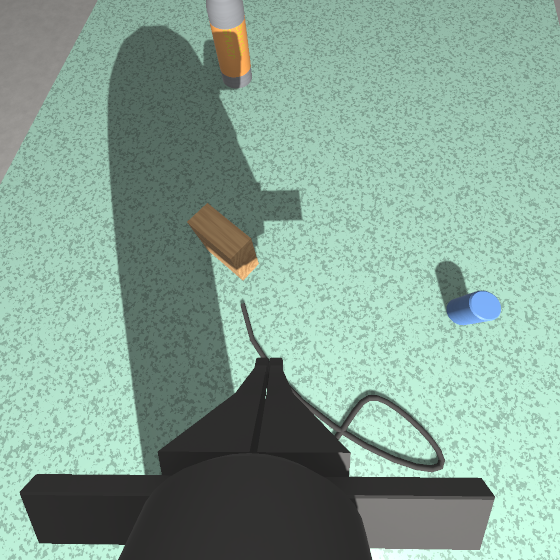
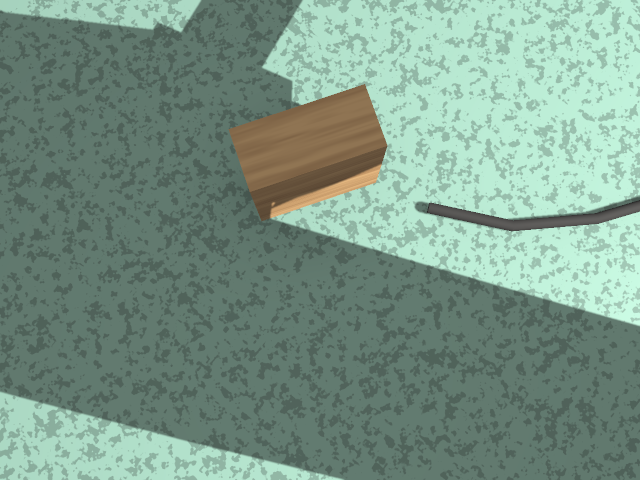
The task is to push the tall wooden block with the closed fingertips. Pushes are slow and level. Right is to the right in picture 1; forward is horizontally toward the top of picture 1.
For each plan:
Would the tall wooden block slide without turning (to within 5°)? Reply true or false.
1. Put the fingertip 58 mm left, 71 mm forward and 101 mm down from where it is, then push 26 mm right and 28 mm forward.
false
